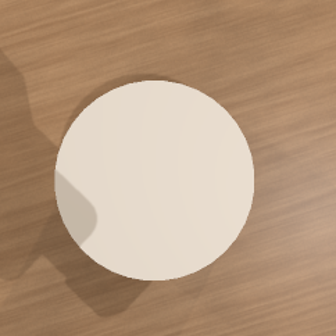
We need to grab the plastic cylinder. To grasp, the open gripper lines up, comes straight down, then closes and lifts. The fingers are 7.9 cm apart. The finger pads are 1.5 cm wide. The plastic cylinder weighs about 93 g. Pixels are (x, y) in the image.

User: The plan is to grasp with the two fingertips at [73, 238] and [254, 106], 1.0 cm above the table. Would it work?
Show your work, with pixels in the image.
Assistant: Way in: clear.
The fingers overlap it by 2.4 cm from their tips.
Width at the pads: 6.1 cm
Once gripped, the pads press on it head-on.
Weight: about 93 g
Center of mass: [160, 176], 0.1 cm horizontally from the middle of where it's gripped
The pads can hold that.
Answer: Yes
